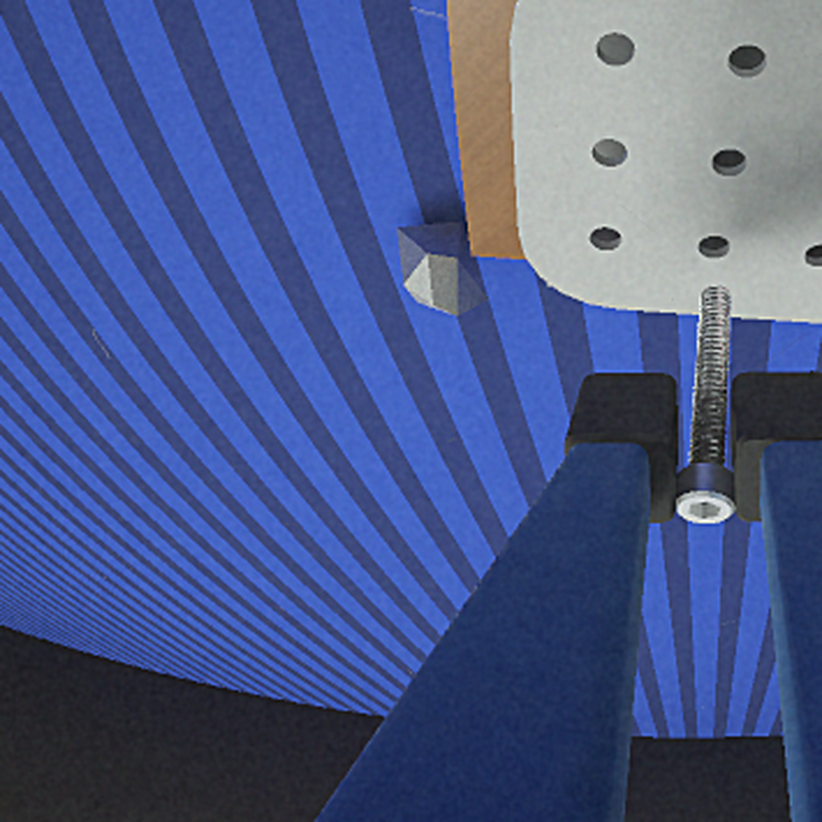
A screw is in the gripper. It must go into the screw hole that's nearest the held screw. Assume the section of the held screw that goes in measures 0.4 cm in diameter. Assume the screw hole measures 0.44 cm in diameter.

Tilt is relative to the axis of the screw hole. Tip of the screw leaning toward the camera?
No

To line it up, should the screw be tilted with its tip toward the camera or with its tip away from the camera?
Tilt it 4° with its tip toward the camera.

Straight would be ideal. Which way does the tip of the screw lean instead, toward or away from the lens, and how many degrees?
Away from the lens, 4°

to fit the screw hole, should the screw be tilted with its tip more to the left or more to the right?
left

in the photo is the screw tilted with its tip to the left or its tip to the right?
right
